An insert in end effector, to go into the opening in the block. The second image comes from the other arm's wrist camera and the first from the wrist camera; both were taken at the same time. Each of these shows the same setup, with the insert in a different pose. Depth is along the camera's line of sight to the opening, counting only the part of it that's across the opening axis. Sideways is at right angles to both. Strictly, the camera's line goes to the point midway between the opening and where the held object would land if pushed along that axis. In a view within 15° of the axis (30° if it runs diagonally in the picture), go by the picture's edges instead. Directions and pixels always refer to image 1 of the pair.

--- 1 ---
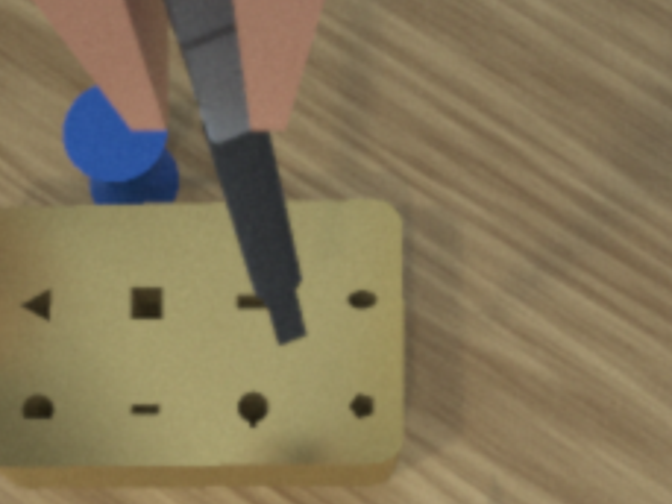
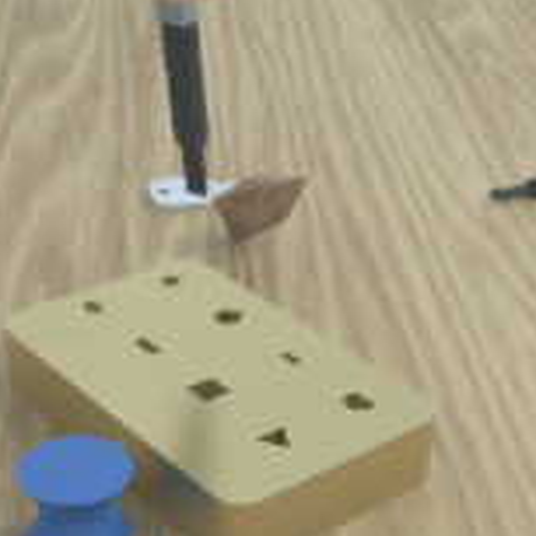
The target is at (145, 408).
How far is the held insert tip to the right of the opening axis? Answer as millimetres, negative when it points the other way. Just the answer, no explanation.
30

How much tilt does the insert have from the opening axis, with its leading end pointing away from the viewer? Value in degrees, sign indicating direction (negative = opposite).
-12

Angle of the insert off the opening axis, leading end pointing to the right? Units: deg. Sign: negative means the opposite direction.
2

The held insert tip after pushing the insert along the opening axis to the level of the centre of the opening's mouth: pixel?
(300, 399)

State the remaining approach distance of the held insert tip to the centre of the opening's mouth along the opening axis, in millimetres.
27 mm

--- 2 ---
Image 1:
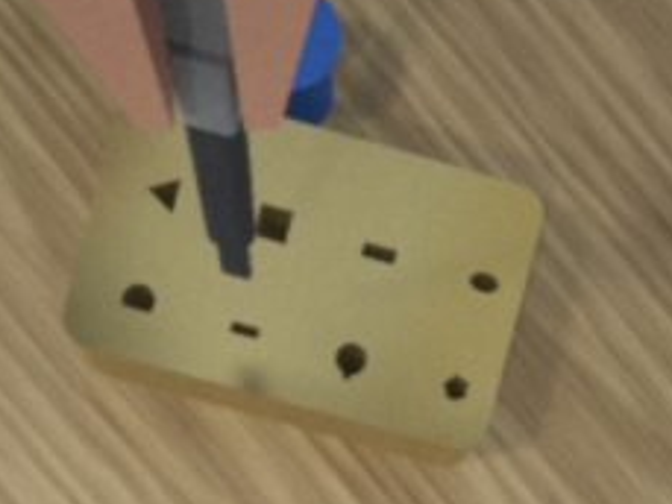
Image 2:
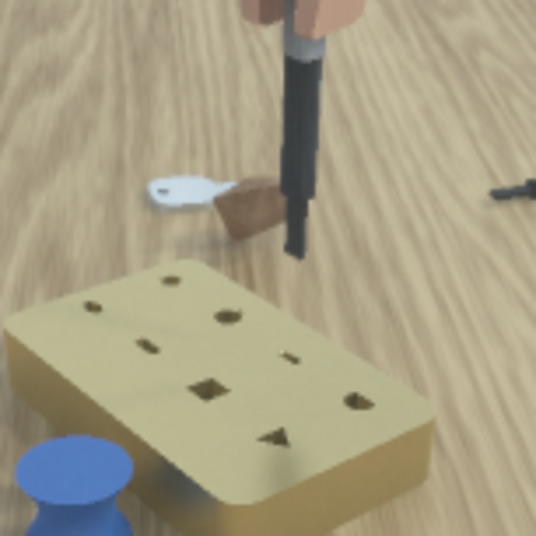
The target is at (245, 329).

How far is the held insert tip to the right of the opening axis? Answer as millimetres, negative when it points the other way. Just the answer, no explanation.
0

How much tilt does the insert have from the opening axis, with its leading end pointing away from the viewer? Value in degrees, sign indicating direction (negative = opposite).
0

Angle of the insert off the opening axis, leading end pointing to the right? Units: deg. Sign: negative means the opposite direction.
0

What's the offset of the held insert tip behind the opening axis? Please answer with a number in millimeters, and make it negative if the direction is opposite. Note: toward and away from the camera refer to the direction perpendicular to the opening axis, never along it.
0

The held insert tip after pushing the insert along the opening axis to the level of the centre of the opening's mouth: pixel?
(245, 329)

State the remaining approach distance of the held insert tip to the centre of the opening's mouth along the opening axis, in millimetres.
24 mm
